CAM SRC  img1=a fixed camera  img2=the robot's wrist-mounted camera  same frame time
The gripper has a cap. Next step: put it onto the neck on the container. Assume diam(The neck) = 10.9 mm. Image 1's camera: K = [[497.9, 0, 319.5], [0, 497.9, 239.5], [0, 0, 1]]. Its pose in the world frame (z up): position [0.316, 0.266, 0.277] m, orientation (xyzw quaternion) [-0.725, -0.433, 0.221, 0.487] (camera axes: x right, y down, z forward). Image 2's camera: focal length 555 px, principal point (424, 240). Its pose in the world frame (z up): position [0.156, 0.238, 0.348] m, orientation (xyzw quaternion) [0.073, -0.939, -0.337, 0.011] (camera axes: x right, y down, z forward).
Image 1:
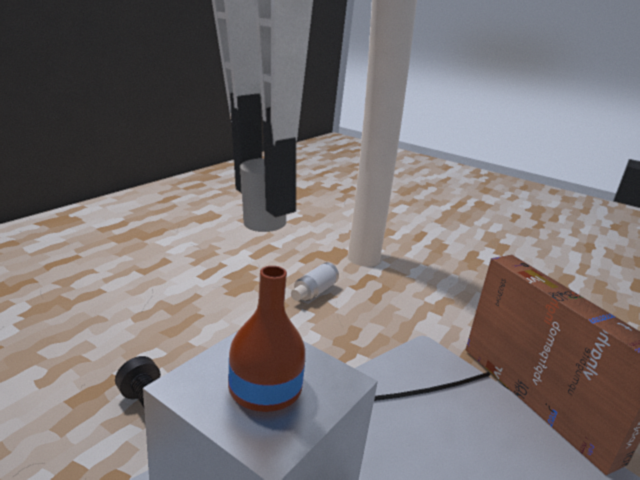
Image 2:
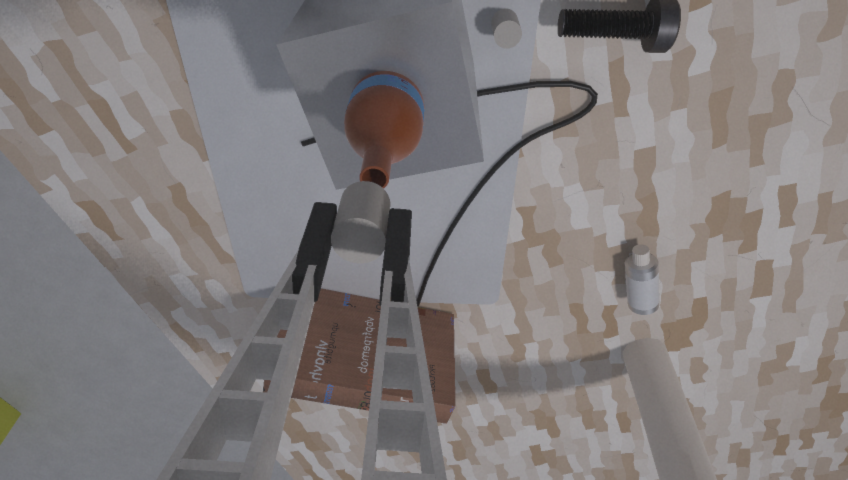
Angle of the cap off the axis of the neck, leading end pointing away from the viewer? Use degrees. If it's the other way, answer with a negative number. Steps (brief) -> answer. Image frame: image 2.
If it were straight, the cap would be seen about 36° from end-on
It's seen about 31° from end-on
Its back end leans 36 - 31 = 5° toward the viewer, so its leading end points away from the viewer
=> 5
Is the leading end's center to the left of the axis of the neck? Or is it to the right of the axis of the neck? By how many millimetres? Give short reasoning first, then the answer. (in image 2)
Leading end at (365, 202), neck at (374, 179)
Gap along the axis ≈ 22.8 mm
Pushed straight on, it lands at (372, 165)
Its miss has a component of 3.8 px to the left
Scale that way ≈ 2.78 px/mm
Offset = 3.8 / 2.78 = 1.4 mm
=> 1.4 mm left
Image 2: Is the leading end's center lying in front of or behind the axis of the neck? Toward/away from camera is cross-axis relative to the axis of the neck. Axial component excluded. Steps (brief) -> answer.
Image 2: leading end at (365, 202), neck at (374, 179)
Image 1: leading end at (265, 222), neck at (273, 271)
Let g be the gap along the axis, d the offset away from image 2's camera, and s the offset to the right in image 2
s ≈ -1.4 mm
In image 2 it looks 8.1 mm out along the axis: 0.56 g + 0.83 d + 0.01 s = 8.1
In image 1 it looks 18.1 mm out along the axis: 0.87 g + 0.21 d + 0.44 s = 18.1
Solving: g = 22.9 mm, d = -5.7 mm
=> In front
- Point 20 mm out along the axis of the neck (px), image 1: (276, 226)
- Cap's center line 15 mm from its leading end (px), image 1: (263, 185)
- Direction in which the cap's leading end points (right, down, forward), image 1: [-0.02, 0.88, 0.47]
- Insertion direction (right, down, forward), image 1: [-0.10, 0.90, 0.43]
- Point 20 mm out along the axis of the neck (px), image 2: (368, 211)
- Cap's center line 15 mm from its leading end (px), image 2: (360, 227)
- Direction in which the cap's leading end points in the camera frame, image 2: [0.01, -0.56, 0.83]
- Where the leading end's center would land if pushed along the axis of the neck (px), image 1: (262, 275)
